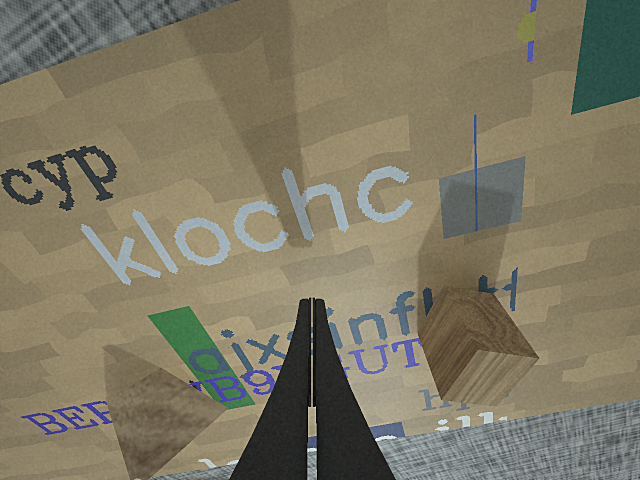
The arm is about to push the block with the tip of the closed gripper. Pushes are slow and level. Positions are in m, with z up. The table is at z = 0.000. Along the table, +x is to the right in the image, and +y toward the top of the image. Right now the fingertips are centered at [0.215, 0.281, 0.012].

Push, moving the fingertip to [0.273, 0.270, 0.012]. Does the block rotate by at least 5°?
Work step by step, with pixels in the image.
The push goes from [311, 302] to [467, 320].
In the image, it goes mostly right.
The center of mass is at [469, 343]. Projected to the push's height, it's at [465, 337].
The push's line passes above the center of mass.
Pushing right, above the center of mass, turns it clockwise.
Answer: Yes
